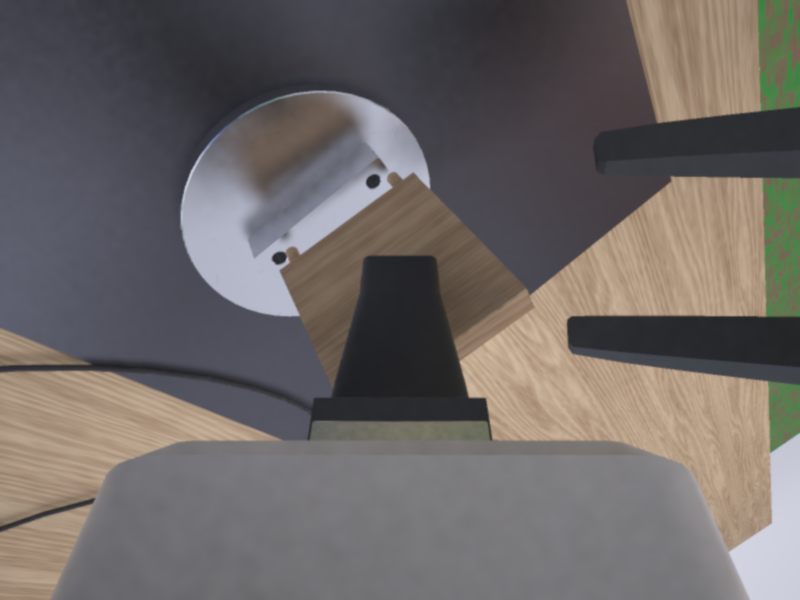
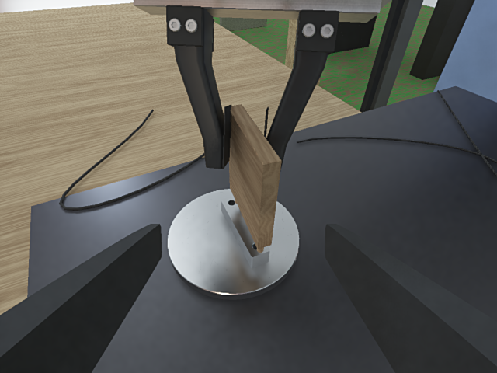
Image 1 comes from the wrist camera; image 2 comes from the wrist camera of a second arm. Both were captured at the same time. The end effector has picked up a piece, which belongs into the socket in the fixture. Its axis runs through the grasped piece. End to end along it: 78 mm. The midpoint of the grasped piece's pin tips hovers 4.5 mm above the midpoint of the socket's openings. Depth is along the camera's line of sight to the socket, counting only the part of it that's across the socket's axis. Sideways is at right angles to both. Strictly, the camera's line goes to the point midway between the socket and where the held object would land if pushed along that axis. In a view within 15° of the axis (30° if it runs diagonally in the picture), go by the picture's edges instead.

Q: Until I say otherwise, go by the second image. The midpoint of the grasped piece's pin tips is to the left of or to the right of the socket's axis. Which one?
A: right
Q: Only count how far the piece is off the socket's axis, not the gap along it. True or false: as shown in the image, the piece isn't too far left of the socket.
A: True
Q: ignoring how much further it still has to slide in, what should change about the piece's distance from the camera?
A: make it farther
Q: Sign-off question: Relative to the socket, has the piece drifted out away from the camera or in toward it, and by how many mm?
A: In toward the camera, 5.2 mm
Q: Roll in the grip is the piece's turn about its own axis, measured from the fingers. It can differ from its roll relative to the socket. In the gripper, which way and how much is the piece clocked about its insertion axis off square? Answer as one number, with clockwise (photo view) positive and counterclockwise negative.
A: -27°
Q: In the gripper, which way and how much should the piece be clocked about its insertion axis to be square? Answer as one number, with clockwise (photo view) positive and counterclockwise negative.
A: 27°
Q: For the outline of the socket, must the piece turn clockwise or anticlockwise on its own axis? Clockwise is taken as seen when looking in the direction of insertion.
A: anticlockwise
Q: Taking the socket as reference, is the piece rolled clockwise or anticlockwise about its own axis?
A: clockwise
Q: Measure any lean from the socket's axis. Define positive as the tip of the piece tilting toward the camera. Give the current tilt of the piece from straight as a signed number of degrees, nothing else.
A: -2
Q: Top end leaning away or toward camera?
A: toward
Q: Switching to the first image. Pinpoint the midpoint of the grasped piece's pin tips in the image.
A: (341, 214)
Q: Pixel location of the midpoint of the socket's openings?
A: (326, 220)
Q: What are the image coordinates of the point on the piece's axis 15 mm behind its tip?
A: (356, 235)
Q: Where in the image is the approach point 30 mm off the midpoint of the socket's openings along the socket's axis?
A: (352, 267)
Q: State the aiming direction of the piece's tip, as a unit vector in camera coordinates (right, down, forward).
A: [-0.41, -0.61, 0.68]
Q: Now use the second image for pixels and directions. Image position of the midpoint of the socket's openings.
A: (243, 222)
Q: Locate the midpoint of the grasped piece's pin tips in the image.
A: (248, 224)
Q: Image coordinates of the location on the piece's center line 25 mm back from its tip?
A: (249, 199)
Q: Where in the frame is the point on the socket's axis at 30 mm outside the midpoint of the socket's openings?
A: (243, 192)
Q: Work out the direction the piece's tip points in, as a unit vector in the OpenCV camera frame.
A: [-0.01, 0.73, 0.68]
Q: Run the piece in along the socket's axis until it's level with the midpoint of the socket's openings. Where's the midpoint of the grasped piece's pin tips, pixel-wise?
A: (248, 228)
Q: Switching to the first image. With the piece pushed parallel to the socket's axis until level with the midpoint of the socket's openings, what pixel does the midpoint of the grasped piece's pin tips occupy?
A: (337, 207)
